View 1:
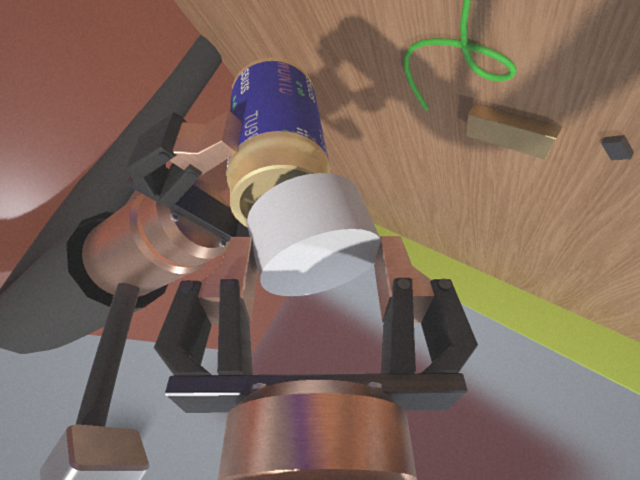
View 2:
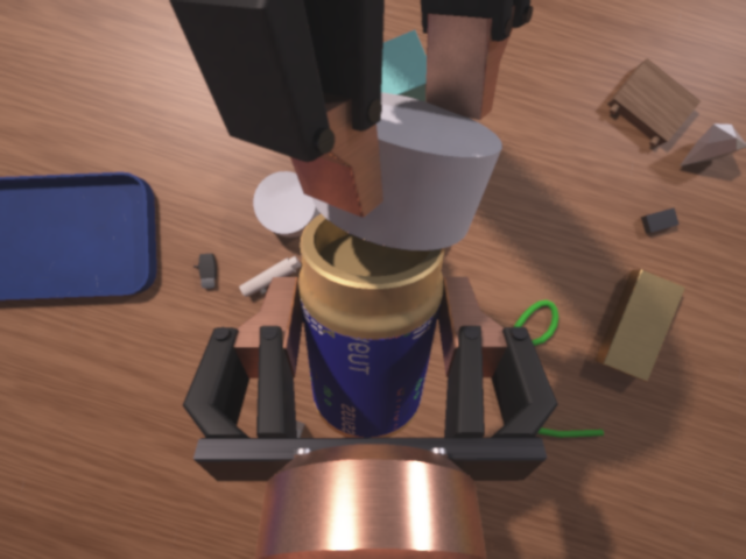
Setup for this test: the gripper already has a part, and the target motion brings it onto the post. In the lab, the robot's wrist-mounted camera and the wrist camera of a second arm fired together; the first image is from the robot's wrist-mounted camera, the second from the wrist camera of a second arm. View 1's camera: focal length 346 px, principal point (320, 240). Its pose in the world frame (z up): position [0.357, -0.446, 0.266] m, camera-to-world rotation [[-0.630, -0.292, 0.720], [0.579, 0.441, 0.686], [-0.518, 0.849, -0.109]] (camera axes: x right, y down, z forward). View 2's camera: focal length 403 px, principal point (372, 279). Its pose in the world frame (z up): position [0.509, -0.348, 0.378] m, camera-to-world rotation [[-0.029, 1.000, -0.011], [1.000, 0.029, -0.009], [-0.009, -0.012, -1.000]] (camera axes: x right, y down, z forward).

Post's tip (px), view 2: (372, 237)
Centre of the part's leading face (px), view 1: (305, 214)
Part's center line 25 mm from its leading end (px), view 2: (410, 132)
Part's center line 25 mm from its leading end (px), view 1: (320, 259)
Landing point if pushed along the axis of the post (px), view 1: (303, 202)
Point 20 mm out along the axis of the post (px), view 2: (374, 183)
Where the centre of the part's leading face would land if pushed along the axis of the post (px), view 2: (389, 223)

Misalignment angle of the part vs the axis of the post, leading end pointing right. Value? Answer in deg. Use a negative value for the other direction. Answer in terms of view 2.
-10

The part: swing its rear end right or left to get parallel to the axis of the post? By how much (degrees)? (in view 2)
Left, 10 degrees
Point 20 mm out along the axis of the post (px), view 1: (284, 238)
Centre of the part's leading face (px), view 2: (391, 205)

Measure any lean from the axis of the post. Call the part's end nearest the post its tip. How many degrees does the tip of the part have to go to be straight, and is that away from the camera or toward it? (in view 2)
5°, away from the camera

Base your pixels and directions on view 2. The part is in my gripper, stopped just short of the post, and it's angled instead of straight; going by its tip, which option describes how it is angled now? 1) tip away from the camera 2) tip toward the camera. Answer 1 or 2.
2

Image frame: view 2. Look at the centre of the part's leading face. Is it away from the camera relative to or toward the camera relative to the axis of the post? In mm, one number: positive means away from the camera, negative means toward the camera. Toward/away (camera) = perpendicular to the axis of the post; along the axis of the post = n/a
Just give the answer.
9.0
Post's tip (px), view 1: (281, 205)
